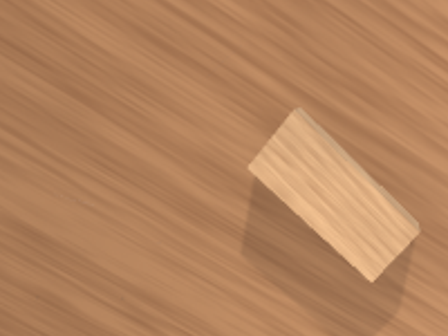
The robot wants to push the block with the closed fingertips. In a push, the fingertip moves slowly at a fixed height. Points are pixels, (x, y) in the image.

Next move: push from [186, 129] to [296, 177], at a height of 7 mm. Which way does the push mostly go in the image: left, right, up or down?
right

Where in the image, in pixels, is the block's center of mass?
[337, 197]

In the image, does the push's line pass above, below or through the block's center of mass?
Through it

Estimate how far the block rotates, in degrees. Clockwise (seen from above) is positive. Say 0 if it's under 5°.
0
